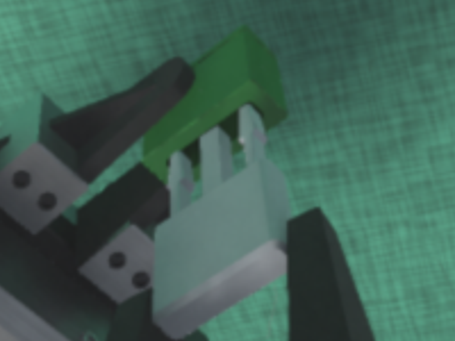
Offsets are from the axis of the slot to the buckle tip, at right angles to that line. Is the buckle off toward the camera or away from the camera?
toward the camera
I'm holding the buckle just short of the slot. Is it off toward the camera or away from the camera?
It's off toward the camera.
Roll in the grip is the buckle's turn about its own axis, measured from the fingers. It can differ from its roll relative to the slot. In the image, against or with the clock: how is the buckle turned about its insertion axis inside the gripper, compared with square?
against the clock
